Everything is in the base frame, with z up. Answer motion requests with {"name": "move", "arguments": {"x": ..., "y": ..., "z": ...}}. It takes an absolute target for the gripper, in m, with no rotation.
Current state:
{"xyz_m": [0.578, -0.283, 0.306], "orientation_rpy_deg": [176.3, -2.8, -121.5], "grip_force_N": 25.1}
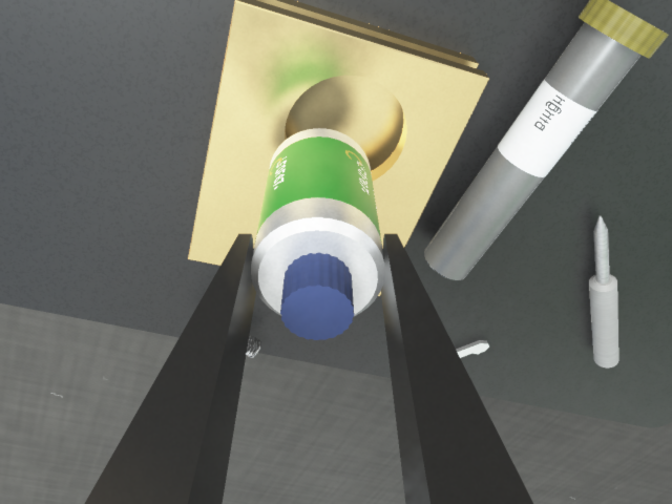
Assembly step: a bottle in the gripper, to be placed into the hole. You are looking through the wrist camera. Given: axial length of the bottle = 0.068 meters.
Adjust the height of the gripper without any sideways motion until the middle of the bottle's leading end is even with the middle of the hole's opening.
{"name": "move", "arguments": {"x": 0.578, "y": -0.283, "z": 0.294}}

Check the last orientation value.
[176.3, -2.8, -121.5]
